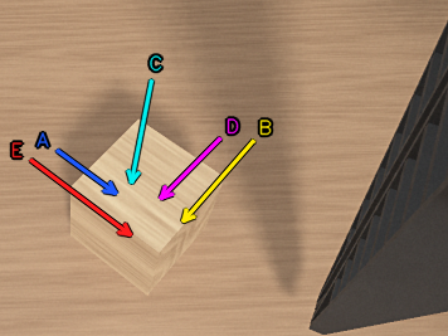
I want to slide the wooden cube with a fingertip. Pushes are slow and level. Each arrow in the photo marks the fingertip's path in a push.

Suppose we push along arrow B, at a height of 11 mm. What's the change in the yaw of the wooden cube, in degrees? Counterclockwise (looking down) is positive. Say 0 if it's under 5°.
-34
